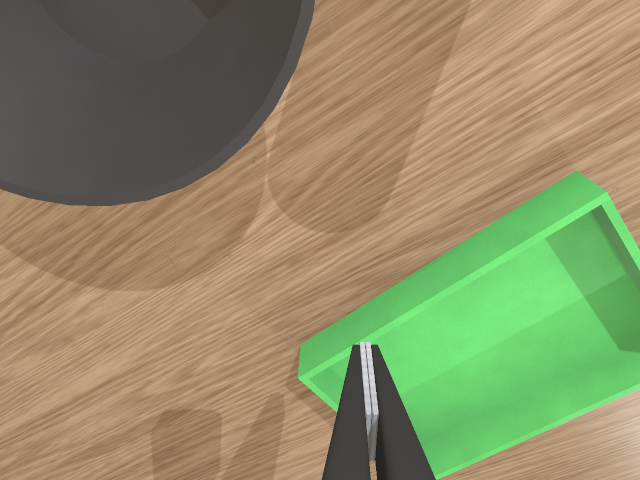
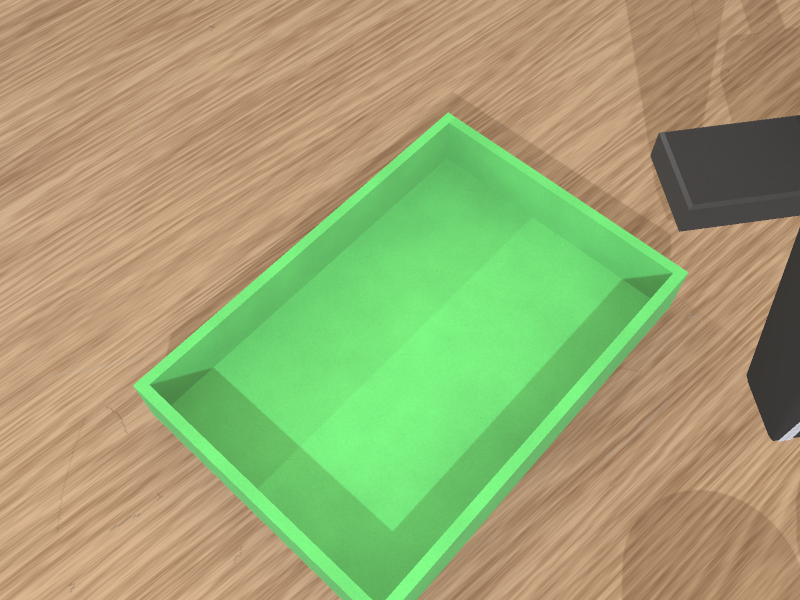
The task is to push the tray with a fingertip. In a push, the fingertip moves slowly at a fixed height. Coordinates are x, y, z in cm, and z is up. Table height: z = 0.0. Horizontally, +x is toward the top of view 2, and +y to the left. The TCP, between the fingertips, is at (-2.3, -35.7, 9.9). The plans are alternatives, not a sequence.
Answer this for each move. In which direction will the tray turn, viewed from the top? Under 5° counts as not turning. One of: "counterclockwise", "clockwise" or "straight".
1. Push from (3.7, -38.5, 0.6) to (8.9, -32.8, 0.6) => counterclockwise
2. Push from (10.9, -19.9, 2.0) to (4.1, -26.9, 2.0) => straight
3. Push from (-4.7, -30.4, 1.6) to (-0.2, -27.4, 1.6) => clockwise
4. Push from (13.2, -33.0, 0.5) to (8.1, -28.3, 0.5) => counterclockwise
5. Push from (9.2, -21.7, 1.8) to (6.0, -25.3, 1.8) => straight
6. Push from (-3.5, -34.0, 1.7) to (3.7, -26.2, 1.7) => clockwise
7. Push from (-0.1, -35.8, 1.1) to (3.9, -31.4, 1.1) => counterclockwise
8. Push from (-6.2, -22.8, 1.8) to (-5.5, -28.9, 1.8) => counterclockwise
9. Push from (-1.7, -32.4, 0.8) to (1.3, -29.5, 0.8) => straight
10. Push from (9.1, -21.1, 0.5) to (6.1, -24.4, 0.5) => straight
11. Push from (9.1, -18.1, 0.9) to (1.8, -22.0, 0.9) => counterclockwise
